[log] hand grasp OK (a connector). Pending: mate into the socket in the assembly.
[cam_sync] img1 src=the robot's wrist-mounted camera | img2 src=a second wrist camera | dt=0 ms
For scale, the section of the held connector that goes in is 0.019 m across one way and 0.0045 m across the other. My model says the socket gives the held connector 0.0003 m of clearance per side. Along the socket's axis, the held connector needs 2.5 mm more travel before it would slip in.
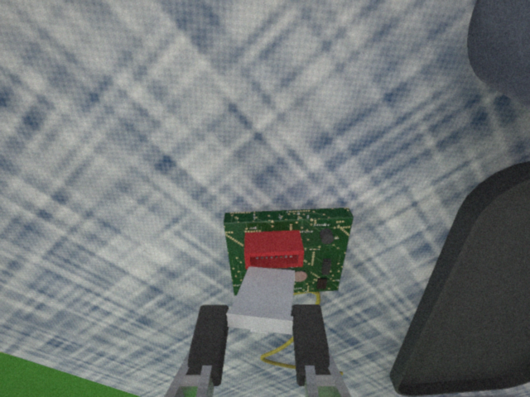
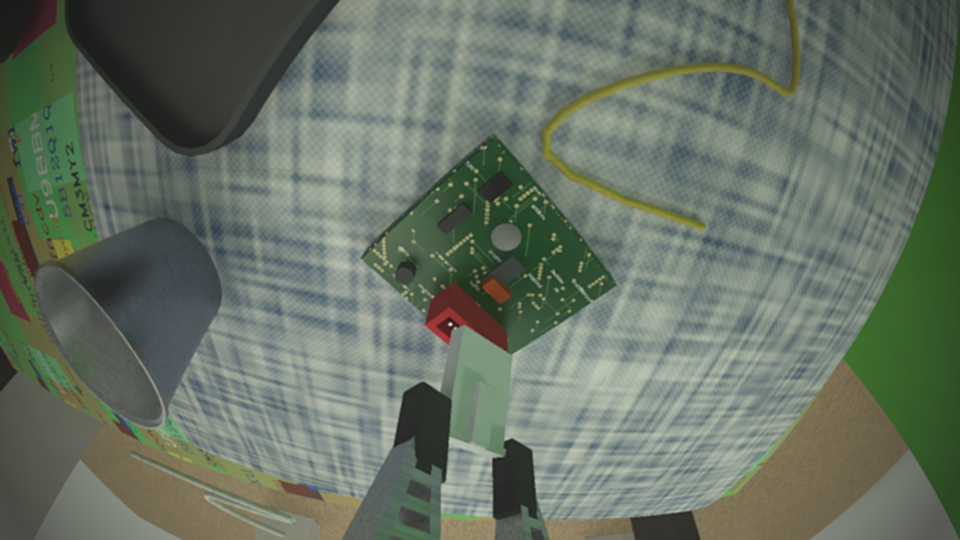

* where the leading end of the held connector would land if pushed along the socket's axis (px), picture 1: (271, 268)
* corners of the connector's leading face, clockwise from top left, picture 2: (452, 329), (464, 324), (512, 355), (500, 358)
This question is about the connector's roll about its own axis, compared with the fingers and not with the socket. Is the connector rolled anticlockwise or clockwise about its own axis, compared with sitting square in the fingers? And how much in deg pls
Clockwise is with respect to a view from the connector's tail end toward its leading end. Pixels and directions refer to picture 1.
clockwise, 1 degree
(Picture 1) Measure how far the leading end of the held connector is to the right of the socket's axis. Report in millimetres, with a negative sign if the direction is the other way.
-2
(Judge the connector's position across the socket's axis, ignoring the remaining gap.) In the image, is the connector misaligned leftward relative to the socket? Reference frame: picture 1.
Yes
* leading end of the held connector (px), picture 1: (271, 272)
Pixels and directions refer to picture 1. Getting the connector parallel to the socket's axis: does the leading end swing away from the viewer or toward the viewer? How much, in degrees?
toward, 19 degrees
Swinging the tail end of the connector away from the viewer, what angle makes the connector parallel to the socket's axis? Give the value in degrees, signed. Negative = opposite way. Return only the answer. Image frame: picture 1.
19
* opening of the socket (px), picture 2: (467, 343)
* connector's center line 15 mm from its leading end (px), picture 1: (265, 295)
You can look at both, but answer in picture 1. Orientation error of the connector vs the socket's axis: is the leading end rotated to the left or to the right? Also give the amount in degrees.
right, 10 degrees
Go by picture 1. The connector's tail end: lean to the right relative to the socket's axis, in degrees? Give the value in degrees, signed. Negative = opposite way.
-10
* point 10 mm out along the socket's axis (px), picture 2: (465, 368)
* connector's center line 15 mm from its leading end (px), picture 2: (476, 394)
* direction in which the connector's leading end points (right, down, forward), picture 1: [0.16, -0.28, 0.95]
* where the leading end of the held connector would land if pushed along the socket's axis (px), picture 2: (483, 336)
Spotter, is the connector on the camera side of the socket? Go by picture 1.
No
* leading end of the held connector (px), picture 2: (483, 342)
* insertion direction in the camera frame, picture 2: [0.03, -0.49, 0.87]
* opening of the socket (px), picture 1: (274, 260)
